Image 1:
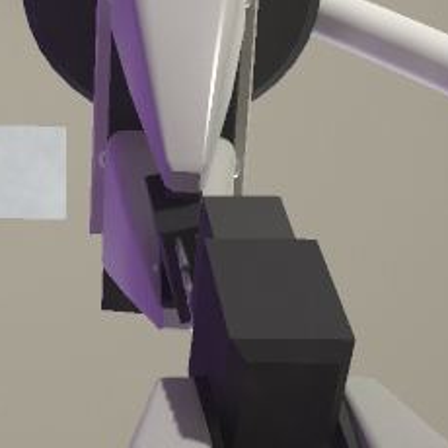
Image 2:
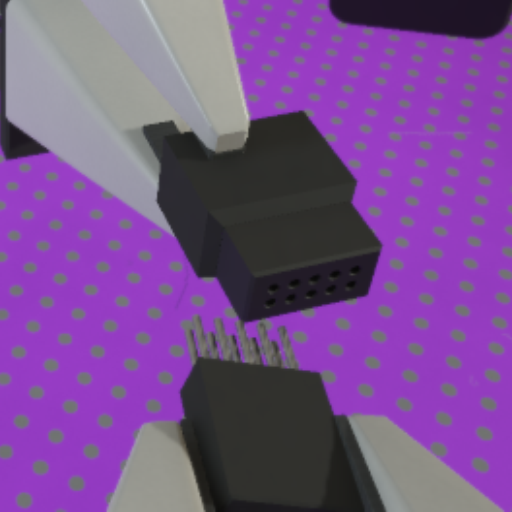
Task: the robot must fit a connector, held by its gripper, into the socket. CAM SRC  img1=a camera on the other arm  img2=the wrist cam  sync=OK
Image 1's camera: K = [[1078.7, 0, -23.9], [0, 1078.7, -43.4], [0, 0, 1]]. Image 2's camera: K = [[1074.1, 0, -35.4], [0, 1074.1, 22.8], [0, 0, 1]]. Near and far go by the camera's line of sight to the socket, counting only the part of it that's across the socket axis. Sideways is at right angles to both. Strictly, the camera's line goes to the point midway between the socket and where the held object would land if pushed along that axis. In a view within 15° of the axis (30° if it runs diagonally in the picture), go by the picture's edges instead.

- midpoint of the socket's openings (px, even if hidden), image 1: (232, 249)
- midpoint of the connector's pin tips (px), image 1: (204, 303)
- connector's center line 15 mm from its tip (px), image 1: (183, 241)
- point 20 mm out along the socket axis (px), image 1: (202, 143)
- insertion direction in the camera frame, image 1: [-0.01, 0.45, -0.89]
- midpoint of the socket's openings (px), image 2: (313, 287)
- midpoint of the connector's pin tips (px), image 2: (235, 330)
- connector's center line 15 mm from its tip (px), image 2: (267, 450)
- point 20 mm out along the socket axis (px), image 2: (411, 439)
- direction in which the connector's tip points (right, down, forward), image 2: [-0.02, -0.58, 0.81]
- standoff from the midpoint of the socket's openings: 0.20 cm
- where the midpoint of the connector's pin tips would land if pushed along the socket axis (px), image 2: (227, 316)
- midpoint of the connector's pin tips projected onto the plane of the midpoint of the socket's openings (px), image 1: (207, 315)
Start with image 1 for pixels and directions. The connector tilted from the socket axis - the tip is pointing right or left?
right
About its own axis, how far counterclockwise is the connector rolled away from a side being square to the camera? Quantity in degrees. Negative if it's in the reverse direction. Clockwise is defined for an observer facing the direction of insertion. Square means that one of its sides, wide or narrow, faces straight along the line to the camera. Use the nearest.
5.7
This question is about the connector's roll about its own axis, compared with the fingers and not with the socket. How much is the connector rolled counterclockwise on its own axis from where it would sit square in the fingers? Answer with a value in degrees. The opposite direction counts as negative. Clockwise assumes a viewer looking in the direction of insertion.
-13.7
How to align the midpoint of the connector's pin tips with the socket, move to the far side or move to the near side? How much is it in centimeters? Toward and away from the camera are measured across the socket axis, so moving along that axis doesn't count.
0.93 cm to the near side
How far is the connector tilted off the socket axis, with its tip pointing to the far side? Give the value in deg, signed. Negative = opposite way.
-12.3
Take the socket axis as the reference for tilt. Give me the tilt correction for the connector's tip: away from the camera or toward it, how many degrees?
Away from the camera, 12.3°
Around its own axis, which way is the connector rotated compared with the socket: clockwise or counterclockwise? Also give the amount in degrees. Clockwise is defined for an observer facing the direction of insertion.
13.7° clockwise
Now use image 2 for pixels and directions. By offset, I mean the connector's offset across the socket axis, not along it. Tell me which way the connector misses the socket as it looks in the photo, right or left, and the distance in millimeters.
Left, 10.1 millimeters
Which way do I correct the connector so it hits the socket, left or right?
right
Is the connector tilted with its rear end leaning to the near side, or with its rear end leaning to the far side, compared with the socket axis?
near side
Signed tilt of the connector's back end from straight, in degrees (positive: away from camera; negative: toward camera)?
-6.2°
